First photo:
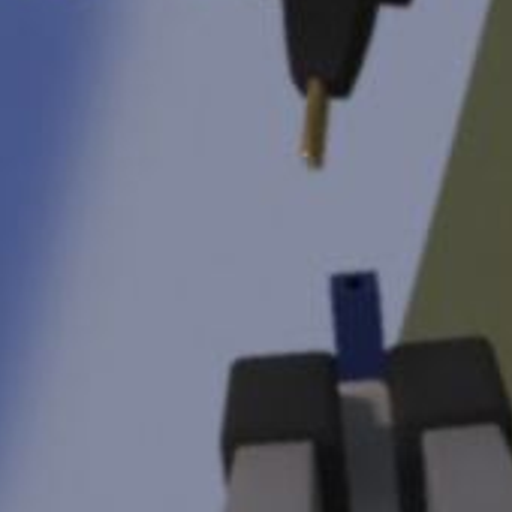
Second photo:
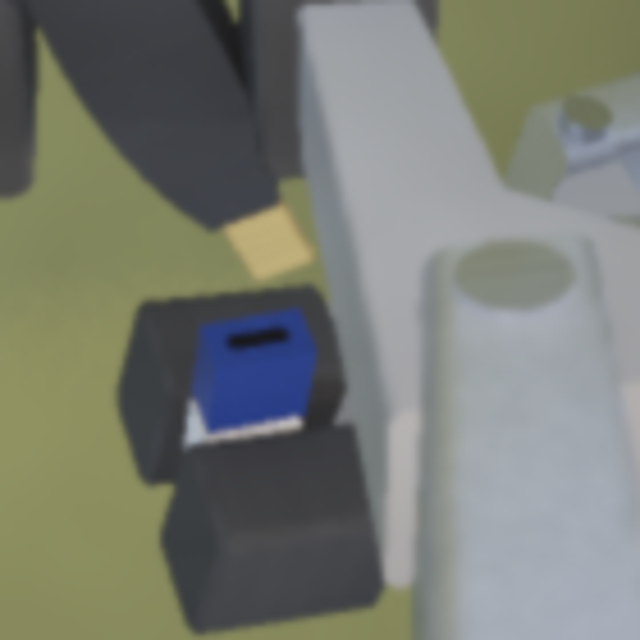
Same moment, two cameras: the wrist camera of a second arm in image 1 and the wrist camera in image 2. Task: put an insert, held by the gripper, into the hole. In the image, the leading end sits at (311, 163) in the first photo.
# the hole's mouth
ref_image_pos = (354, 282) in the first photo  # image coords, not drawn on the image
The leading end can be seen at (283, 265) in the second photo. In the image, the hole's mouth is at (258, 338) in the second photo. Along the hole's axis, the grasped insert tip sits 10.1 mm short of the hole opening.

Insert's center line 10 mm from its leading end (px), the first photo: (324, 48)
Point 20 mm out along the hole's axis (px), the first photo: (331, 37)
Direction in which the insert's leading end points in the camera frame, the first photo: [-0.11, 0.95, -0.28]
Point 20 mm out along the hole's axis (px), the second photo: (290, 125)
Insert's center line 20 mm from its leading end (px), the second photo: (147, 35)
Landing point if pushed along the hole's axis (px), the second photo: (267, 366)
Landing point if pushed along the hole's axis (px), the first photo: (323, 285)
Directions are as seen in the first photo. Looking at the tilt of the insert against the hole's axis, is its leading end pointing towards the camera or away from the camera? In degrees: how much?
Towards, 26 degrees
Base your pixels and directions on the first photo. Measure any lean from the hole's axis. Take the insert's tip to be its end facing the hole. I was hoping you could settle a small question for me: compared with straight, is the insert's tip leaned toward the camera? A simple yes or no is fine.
Yes
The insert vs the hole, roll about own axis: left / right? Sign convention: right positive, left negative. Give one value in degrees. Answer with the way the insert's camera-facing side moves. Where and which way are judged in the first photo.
-12
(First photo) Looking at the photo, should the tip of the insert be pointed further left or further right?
It should be pointed further right.
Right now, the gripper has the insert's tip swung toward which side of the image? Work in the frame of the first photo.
Left
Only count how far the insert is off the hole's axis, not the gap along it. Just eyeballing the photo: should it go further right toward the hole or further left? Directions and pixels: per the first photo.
It should go further right.
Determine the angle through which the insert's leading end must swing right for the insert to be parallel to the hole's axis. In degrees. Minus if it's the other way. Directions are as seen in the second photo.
-29
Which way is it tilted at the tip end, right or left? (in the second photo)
right
